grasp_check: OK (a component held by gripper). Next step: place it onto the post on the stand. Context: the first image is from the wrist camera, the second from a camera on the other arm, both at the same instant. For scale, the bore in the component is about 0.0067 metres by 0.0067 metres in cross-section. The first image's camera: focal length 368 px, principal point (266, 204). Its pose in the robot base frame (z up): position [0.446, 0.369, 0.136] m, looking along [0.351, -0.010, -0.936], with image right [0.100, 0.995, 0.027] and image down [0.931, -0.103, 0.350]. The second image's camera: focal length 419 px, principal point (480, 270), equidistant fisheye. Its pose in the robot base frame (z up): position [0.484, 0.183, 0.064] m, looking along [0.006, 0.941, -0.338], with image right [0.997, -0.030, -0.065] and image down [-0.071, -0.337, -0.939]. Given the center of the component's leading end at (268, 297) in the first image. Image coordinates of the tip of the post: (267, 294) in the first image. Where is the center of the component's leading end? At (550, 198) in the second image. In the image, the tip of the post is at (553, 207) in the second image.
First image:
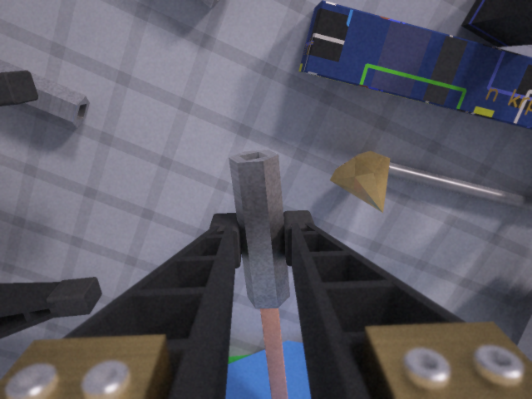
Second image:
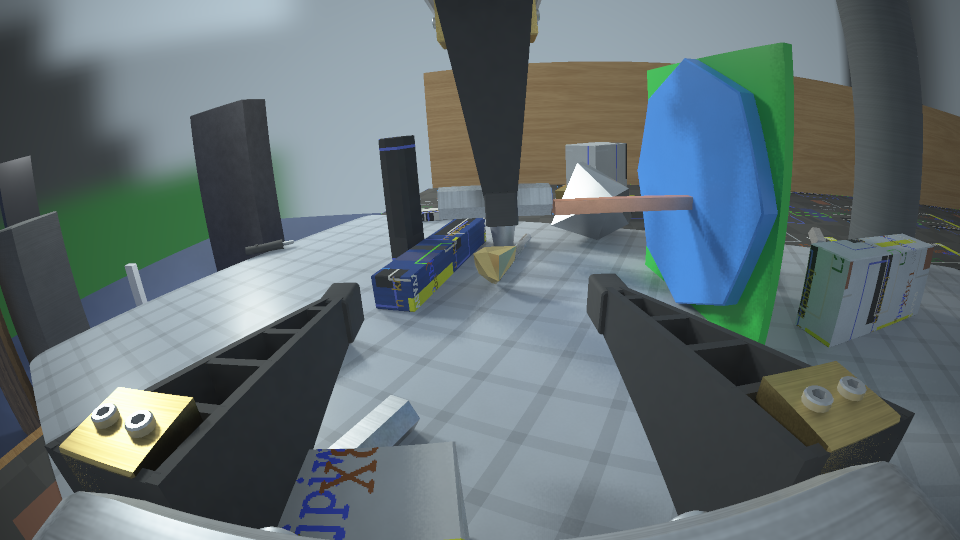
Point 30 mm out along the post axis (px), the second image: (486, 211)
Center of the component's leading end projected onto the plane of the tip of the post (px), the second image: (553, 198)
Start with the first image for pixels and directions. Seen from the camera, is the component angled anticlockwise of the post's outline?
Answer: Yes
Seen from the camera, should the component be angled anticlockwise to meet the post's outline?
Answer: No
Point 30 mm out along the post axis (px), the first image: (258, 215)
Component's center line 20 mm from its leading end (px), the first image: (263, 245)
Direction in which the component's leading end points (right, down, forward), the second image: [1.00, -0.05, 0.01]
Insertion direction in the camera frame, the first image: [0.10, 0.93, 0.35]
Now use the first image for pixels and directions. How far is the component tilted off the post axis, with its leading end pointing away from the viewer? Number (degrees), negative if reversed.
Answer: 1
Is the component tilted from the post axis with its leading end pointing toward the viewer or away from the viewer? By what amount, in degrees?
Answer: 1 deg away
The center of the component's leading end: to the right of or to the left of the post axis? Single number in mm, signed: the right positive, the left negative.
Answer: 0
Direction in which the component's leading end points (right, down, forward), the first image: [0.09, 0.92, 0.37]
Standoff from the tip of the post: 2 mm
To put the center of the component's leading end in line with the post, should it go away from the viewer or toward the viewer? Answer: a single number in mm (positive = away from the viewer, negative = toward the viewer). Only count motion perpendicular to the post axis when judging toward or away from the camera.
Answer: 4
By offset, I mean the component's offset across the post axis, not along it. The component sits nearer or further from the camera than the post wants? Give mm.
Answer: Nearer, 4 mm.
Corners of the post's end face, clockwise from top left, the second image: (552, 199), (555, 201), (555, 215), (552, 212)
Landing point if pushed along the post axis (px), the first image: (269, 301)
